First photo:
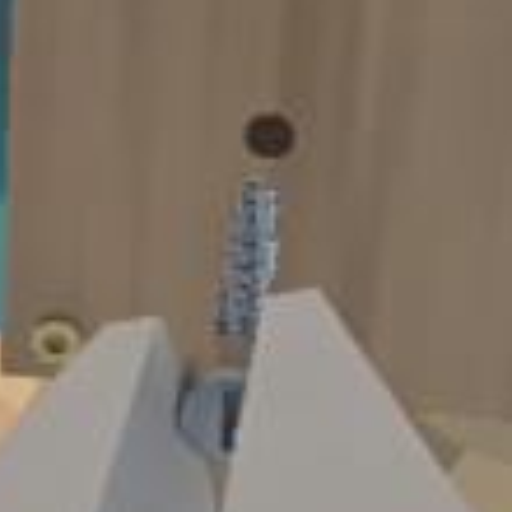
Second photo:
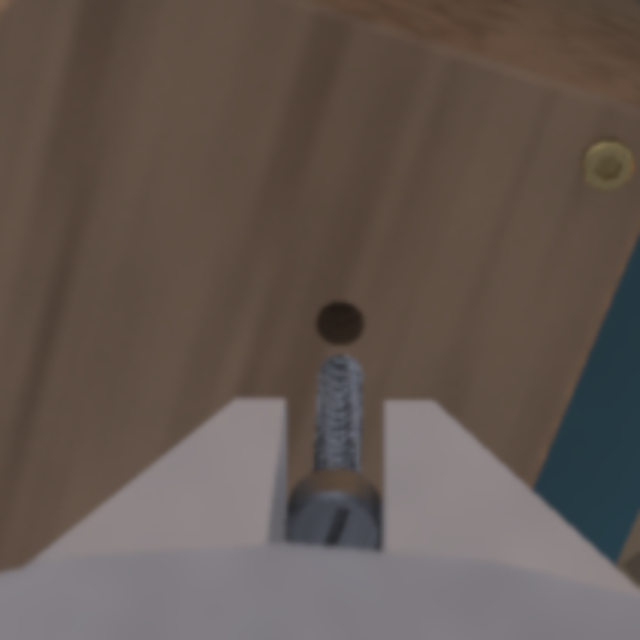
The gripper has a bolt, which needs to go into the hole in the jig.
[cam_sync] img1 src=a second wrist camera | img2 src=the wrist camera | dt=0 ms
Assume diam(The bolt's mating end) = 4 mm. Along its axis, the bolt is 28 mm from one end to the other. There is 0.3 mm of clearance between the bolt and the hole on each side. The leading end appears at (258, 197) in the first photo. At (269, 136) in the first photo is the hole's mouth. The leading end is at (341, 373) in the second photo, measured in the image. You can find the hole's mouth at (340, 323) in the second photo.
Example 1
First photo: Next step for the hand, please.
It's lined up and straight, so slide it straight in.
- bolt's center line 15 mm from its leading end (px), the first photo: (244, 305)
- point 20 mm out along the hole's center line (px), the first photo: (252, 266)
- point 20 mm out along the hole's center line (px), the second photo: (335, 424)
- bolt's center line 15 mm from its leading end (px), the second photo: (337, 454)
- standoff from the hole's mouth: 10 mm
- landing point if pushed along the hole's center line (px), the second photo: (343, 324)
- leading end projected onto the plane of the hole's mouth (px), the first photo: (266, 136)
